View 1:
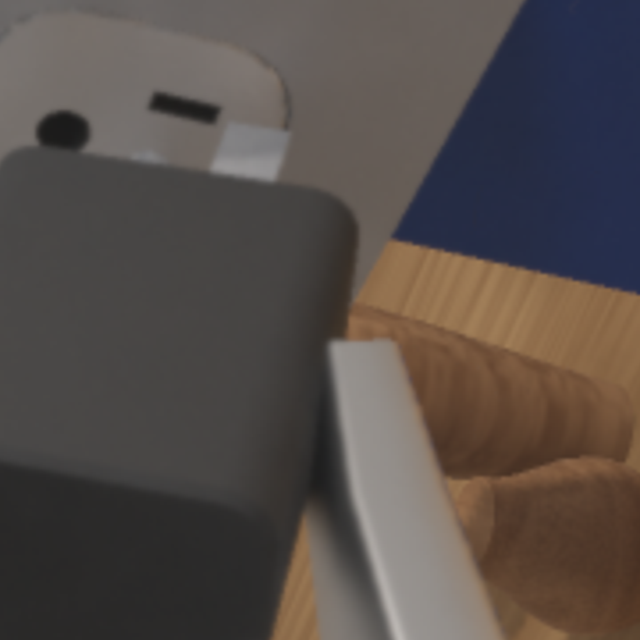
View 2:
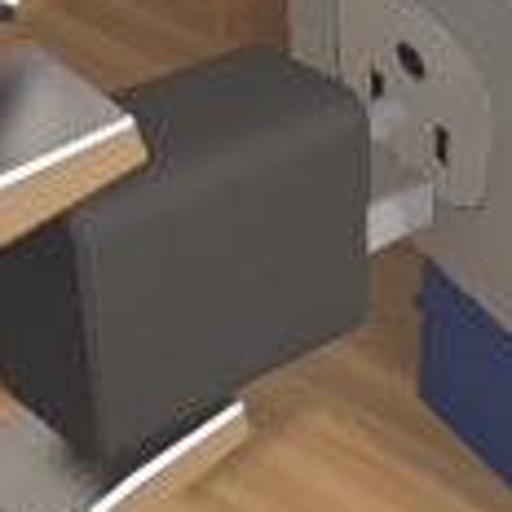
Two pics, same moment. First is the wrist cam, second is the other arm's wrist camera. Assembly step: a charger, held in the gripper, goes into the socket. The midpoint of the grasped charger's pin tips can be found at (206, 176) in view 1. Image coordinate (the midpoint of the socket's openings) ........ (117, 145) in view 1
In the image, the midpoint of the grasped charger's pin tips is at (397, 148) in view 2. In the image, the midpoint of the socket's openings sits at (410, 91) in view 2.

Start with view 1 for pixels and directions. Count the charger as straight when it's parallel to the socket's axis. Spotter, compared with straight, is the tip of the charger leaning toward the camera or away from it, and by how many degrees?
Away from the camera, 6.3°

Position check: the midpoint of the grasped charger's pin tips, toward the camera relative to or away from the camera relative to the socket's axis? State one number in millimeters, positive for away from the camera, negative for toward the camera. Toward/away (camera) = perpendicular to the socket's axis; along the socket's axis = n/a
3

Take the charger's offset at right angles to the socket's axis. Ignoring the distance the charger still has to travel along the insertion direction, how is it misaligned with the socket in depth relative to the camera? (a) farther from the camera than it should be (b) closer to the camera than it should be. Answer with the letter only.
a

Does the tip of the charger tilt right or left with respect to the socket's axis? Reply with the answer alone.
Right

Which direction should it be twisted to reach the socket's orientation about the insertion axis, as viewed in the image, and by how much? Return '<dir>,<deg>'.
clockwise,17.0

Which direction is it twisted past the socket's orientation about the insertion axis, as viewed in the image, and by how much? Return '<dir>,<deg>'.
counterclockwise,17.0

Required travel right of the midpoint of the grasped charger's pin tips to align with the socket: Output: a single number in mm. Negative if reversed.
-9

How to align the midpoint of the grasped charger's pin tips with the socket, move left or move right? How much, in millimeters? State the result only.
Left, 9 mm

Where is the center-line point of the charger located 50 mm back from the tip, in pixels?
(78, 507)

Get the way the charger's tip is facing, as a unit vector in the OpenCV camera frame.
[0.27, -0.67, 0.69]

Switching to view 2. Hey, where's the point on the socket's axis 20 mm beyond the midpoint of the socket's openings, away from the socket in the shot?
(288, 172)

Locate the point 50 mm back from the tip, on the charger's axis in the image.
(84, 284)

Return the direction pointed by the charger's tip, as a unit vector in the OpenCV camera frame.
[0.74, -0.38, 0.56]

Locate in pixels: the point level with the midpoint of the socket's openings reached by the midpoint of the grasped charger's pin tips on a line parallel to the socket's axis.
(410, 139)

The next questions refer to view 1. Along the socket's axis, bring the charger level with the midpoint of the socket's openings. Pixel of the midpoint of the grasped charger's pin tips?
(205, 162)
